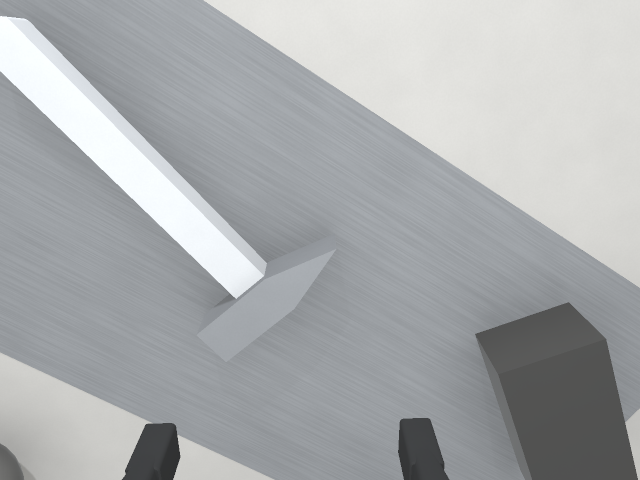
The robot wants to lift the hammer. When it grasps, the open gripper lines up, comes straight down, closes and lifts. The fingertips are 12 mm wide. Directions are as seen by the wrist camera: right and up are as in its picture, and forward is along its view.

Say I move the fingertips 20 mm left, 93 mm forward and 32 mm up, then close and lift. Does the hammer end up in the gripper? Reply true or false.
true
